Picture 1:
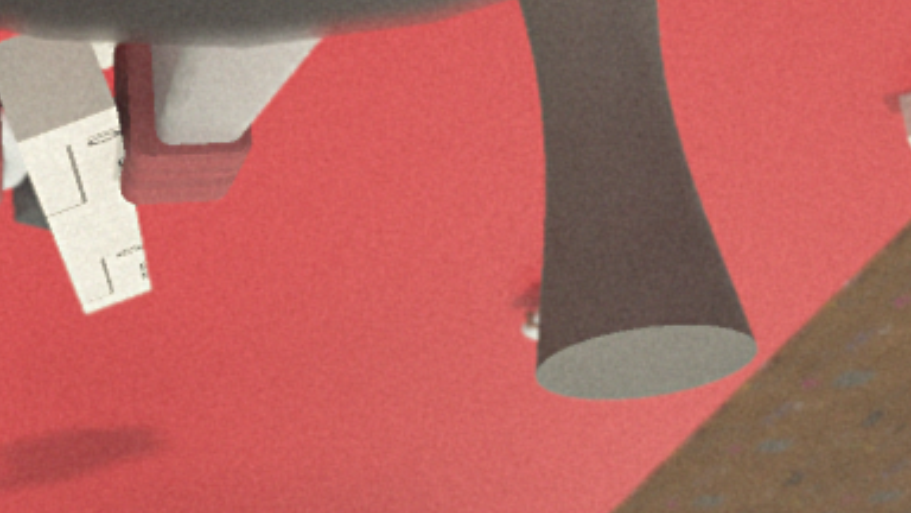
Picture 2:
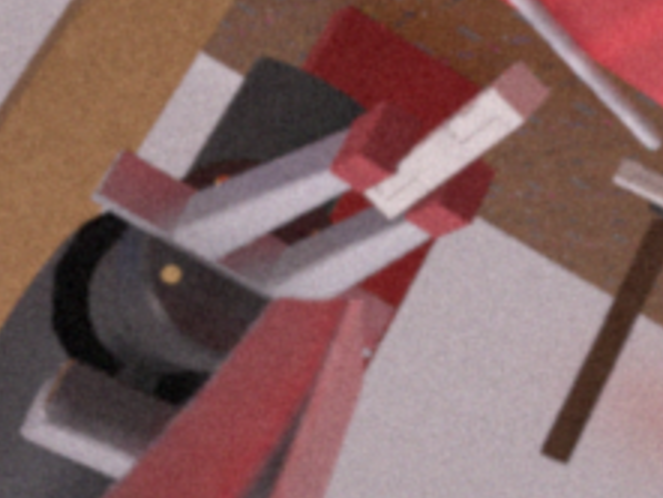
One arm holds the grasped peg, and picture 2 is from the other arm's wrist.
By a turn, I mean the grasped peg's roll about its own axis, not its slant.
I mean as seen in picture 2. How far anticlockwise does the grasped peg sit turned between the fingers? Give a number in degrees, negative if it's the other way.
-17

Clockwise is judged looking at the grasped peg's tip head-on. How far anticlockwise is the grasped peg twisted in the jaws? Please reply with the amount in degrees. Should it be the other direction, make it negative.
-17

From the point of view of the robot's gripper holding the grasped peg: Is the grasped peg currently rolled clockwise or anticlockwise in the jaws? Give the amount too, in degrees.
anticlockwise, 17°

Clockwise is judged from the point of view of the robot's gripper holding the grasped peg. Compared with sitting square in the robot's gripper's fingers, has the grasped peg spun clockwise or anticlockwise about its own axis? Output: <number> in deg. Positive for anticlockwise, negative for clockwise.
17
